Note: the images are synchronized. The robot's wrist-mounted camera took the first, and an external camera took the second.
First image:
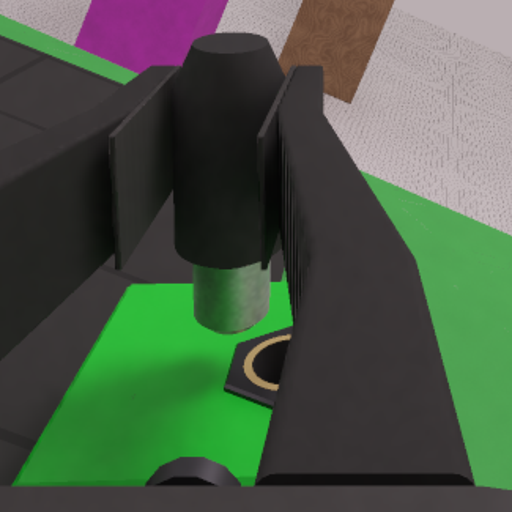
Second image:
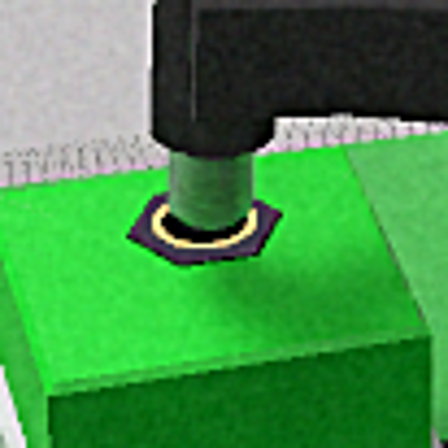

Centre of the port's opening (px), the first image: x=290, y=361
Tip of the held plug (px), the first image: x=232, y=318
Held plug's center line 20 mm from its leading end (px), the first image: x=231, y=202
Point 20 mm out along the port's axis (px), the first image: x=289, y=242
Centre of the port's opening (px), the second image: x=204, y=220
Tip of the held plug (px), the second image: x=209, y=215
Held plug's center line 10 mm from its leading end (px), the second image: x=212, y=153
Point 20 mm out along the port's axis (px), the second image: x=201, y=101
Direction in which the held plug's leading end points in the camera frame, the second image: [-0.13, 0.91, 0.40]
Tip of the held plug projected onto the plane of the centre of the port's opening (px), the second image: x=210, y=256
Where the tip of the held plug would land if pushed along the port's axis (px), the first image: x=232, y=358
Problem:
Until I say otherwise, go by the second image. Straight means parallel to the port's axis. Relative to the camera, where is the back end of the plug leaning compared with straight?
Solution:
Away from the camera
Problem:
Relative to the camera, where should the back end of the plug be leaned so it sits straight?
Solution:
Toward the camera
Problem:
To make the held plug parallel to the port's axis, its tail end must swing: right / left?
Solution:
Left
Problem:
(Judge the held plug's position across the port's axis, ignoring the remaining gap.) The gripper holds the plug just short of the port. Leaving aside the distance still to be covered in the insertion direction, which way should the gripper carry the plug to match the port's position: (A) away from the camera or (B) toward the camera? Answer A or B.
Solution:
A
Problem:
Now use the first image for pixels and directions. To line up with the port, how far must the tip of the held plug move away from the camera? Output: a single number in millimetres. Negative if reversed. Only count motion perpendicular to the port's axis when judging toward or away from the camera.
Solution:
-3
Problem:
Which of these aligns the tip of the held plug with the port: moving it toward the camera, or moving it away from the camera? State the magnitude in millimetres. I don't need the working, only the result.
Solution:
3 mm toward
